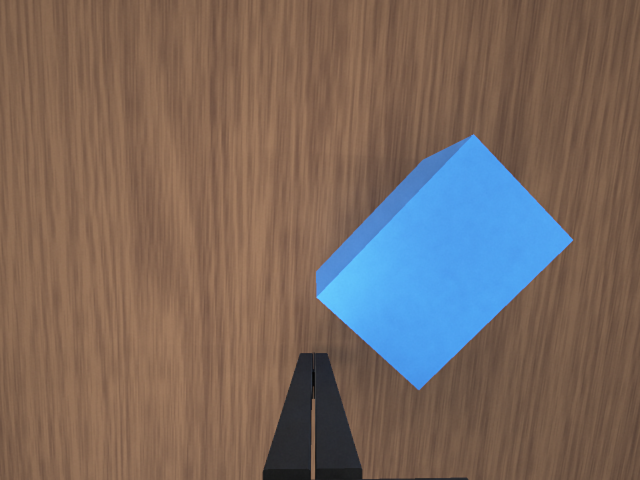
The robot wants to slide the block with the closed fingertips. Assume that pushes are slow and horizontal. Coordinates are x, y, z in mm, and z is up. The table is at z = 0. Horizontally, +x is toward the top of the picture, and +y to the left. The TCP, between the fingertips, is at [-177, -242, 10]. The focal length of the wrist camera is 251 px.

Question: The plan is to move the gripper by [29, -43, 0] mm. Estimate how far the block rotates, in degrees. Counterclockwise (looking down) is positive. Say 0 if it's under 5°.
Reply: 16

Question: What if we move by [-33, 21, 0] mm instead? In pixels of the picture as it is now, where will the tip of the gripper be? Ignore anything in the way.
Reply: [275, 421]
